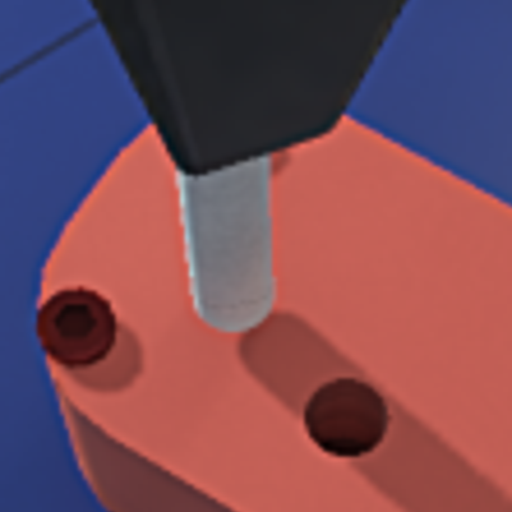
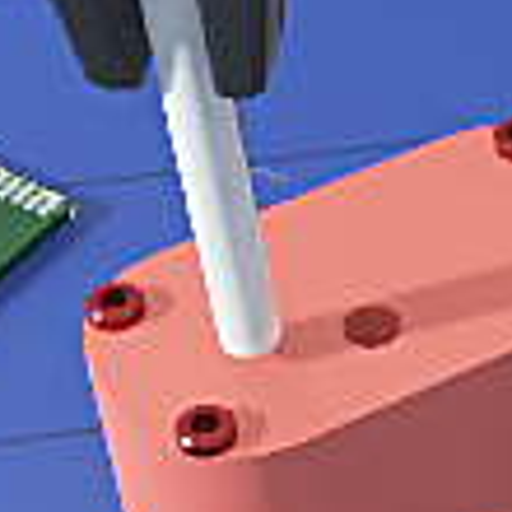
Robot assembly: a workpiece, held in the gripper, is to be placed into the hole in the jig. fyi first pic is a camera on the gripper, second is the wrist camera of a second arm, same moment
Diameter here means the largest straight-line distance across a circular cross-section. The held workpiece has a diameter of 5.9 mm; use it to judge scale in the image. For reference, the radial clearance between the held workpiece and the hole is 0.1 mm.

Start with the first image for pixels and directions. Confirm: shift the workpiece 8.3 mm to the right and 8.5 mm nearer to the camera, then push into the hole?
Yes. It's already straight, so go ahead.
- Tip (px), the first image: x=233, y=295
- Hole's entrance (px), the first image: x=346, y=417
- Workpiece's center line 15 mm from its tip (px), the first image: x=225, y=194
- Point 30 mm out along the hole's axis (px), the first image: x=363, y=236
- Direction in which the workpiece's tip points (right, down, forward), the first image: [0.02, 0.37, 0.93]
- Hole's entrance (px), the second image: x=371, y=326
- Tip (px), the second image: x=250, y=334
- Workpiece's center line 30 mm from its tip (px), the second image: x=193, y=78
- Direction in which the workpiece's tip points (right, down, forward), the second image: [0.05, 0.59, 0.80]
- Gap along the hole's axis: 2.4 mm
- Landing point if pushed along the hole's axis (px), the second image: x=253, y=353
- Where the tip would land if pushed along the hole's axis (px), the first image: x=234, y=308
